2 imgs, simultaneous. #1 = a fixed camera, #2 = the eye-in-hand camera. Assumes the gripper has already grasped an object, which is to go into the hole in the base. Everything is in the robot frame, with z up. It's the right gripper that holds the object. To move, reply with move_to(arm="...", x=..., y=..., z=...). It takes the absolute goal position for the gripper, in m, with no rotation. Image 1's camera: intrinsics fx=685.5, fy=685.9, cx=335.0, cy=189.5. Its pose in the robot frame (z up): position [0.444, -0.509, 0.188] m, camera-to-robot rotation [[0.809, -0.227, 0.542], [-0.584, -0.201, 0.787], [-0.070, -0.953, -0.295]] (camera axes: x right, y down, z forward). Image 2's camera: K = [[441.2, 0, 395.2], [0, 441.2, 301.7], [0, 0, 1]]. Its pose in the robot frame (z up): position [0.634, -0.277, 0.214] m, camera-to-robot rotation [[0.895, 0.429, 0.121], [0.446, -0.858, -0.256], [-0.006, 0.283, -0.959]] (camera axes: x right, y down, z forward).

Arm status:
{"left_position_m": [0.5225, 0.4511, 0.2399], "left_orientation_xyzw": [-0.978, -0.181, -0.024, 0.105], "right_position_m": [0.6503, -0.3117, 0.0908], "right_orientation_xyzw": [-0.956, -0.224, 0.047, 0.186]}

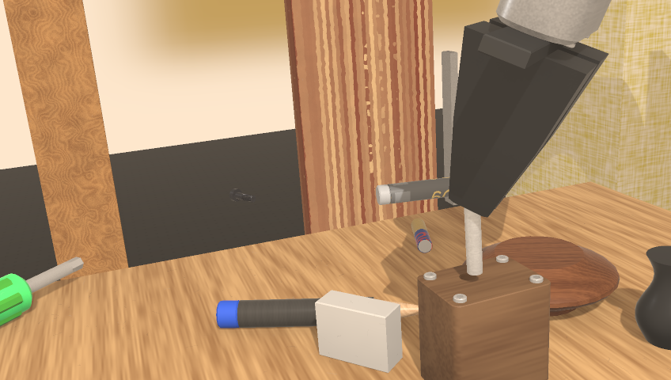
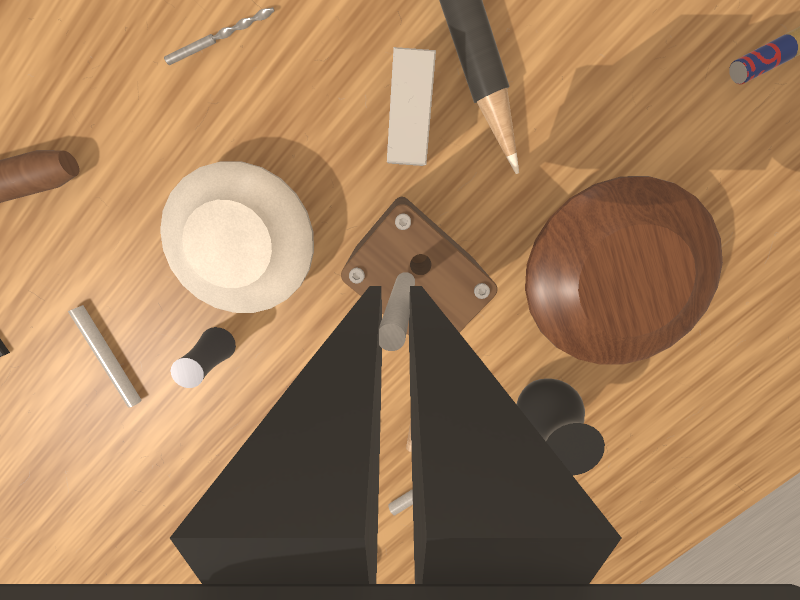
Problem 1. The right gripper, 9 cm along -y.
move_to(arm="right", x=0.6503, y=-0.4017, z=0.0908)
